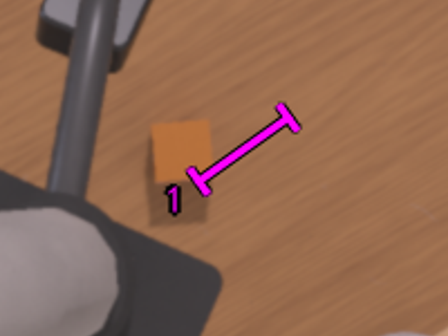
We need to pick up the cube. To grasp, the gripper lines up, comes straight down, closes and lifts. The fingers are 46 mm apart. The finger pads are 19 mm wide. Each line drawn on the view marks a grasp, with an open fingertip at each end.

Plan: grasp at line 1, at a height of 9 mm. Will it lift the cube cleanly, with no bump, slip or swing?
No.
